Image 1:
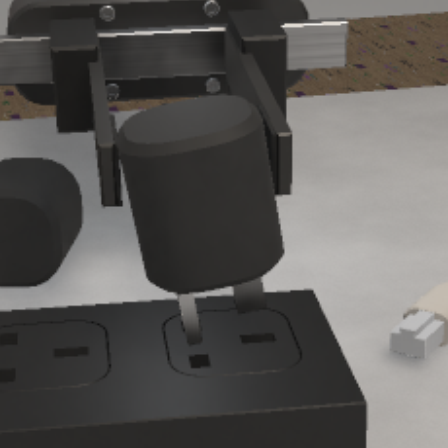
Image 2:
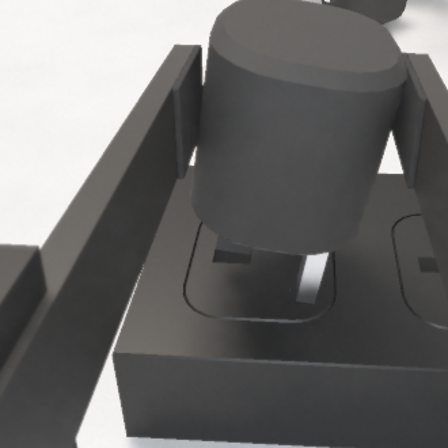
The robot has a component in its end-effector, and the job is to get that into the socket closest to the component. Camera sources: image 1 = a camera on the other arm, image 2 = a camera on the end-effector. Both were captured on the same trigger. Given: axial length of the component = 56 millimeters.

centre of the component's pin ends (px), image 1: [224, 315]
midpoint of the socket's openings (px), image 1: [230, 340]
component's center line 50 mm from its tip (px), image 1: [190, 139]
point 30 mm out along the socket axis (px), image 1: [228, 236]
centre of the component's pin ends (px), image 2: [265, 252]
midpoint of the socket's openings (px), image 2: [263, 257]
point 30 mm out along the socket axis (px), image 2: [263, 153]
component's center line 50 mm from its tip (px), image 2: [306, 57]
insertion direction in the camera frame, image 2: [-0.02, 0.86, 0.50]
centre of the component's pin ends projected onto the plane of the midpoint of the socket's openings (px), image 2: [265, 270]
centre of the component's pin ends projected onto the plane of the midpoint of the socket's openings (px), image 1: [225, 333]
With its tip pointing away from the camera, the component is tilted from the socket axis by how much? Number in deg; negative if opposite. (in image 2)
0
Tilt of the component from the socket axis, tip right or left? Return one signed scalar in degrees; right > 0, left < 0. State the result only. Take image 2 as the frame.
-9
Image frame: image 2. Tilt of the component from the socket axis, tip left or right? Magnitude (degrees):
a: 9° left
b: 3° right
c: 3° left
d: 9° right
a
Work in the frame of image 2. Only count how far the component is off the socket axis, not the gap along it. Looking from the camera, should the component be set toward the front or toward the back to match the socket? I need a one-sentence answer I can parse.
It should be set toward the back.
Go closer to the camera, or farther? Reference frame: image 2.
Farther.
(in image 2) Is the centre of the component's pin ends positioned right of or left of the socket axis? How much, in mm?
right, 1 mm
